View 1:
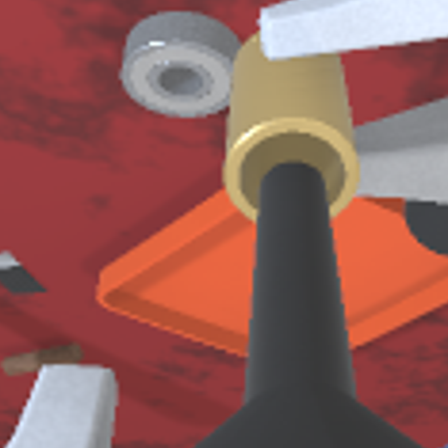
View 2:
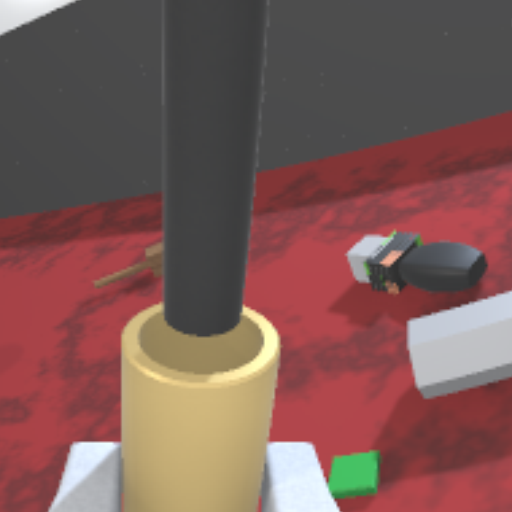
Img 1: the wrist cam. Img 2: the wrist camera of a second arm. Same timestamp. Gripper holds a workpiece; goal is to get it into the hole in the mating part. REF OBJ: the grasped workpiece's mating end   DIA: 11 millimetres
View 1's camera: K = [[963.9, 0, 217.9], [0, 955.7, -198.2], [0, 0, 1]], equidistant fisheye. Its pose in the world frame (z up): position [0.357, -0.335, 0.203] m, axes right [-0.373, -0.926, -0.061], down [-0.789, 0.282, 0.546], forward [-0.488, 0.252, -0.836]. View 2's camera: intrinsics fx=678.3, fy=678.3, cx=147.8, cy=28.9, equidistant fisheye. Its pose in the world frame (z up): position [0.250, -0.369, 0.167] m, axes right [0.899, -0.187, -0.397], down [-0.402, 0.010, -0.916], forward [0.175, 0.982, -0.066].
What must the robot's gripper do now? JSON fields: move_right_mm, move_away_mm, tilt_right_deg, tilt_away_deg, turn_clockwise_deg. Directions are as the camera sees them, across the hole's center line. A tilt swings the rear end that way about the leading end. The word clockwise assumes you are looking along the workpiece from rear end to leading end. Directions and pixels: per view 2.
{"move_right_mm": 0.0, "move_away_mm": 0.0, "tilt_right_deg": 0, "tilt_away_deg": 0, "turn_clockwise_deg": 0}
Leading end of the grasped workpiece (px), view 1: (292, 189)
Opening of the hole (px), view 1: (292, 177)
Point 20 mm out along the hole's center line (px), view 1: (295, 262)
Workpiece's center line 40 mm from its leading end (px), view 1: (300, 394)
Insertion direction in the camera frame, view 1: [0.05, -0.15, 0.99]
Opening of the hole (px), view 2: (201, 336)
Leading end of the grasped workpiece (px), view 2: (202, 315)
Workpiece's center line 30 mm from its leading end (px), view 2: (213, 55)
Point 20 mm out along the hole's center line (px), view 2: (209, 178)
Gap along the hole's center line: 3.1 mm
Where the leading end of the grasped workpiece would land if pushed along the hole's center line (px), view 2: (201, 336)
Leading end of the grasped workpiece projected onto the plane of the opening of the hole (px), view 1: (292, 177)
